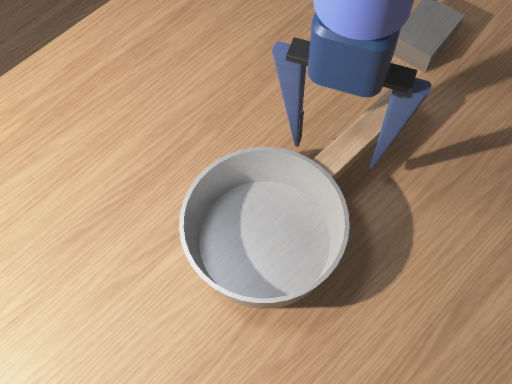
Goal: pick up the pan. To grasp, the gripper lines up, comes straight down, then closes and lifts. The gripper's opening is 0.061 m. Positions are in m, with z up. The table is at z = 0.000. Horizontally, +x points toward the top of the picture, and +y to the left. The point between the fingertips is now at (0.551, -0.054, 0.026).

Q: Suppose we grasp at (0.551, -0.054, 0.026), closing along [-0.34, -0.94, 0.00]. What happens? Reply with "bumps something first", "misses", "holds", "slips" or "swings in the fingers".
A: swings in the fingers
